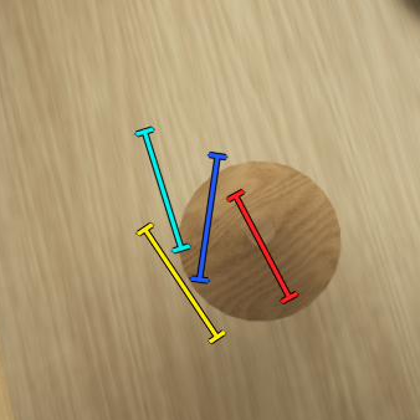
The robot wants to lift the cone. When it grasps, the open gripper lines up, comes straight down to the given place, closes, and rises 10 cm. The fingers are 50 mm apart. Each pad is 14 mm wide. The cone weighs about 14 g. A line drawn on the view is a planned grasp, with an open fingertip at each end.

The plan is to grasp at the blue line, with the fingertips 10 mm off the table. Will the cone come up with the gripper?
No
